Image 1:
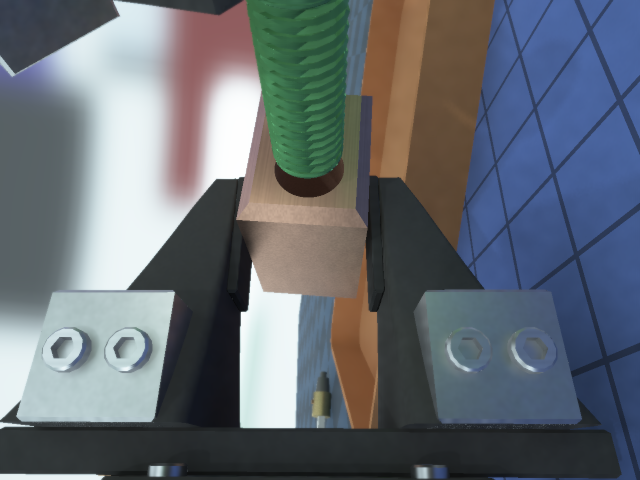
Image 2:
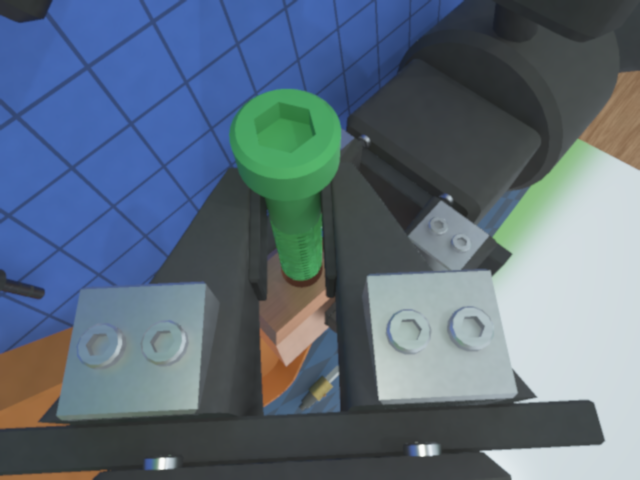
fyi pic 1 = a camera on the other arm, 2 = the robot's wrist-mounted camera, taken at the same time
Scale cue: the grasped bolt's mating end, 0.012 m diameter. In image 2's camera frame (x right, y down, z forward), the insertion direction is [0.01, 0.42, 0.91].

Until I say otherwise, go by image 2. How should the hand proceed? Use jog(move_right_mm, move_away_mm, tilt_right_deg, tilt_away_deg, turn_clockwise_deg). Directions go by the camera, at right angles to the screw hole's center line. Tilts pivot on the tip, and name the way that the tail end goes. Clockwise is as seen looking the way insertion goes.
jog(0.0, 0.0, 0, 0, 0)
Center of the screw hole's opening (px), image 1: [309, 168]
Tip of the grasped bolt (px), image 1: [308, 151]
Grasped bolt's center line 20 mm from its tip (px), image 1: [301, 51]
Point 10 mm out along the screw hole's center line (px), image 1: [306, 129]
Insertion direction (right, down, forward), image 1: [0.02, 0.46, 0.89]
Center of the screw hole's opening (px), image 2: [301, 267]
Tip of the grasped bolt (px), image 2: [301, 261]
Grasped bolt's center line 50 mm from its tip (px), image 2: [288, 159]
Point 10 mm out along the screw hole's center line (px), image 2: [300, 254]
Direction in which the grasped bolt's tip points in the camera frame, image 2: [0.01, 0.42, 0.91]
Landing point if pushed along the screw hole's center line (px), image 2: [301, 267]
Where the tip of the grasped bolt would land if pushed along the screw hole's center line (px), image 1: [309, 168]
